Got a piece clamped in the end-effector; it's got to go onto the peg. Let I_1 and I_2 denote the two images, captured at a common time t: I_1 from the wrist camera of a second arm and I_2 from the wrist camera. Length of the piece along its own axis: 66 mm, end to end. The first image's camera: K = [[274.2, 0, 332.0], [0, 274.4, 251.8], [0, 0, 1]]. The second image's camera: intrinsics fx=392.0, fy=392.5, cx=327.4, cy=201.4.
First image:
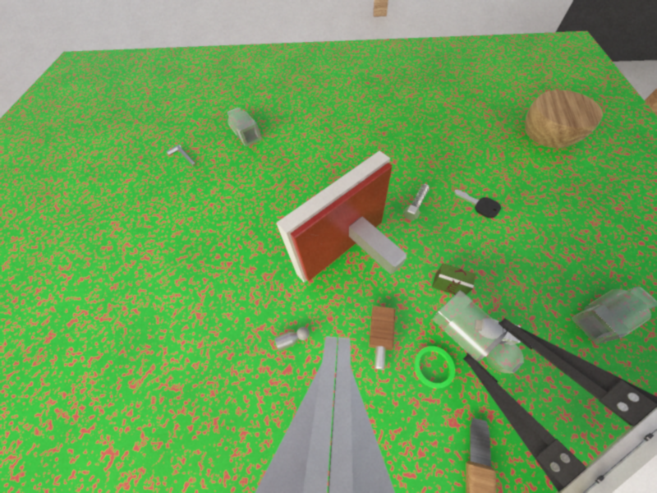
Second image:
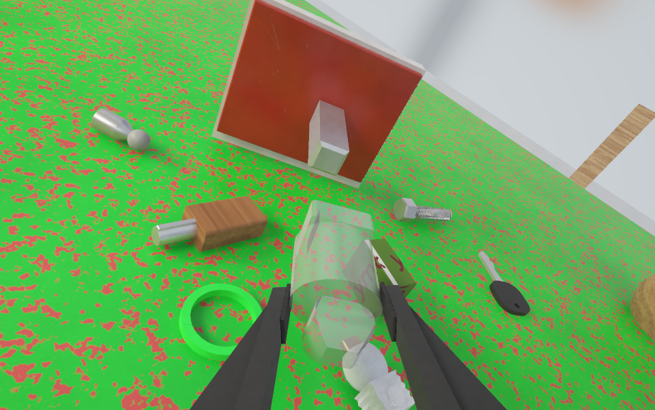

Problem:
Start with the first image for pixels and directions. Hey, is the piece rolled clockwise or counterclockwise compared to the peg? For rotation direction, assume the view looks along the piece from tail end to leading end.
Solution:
Counterclockwise
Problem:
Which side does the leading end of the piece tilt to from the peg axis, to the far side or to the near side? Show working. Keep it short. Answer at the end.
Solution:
If it were straight, the piece would be seen about 90° from end-on
It's seen about 87° from end-on
Its tail end leans 90 - 87 = 3° to the near side, so its leading end points to the far side
=> Far side
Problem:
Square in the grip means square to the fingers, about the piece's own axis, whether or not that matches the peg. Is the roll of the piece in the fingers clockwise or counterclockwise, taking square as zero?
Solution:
Clockwise
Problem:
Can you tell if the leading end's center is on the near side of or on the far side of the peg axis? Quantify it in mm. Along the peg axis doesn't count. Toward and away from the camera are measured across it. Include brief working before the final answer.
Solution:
The first image: leading end at [445, 305], peg at [399, 265]
The second image: leading end at [333, 230], peg at [328, 160]
Let g be the gap along the axis, d the offset away from the first image's camera, and s the offset downward in the first image
s ≈ -0.7 mm
In the first image it looks 51.3 mm out along the axis: 0.98 g + 0.19 d = 51.3
In the second image it looks 31.8 mm out along the axis: 0.51 g + 0.86 d = 31.8
Solving: g = 51.0 mm, d = 6.7 mm
=> 6.7 mm to the far side
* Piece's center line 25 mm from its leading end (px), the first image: [470, 327]
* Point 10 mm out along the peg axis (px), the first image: [408, 272]
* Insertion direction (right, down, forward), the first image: [-0.66, -0.65, 0.39]
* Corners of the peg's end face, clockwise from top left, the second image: [322, 146], [344, 155], [334, 174], [312, 166]
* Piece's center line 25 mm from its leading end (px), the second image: [334, 268]
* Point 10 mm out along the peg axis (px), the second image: [328, 170]
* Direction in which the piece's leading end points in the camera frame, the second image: [-0.02, -0.55, 0.84]
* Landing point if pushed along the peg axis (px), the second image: [330, 171]
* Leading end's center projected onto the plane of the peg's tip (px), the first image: [401, 266]
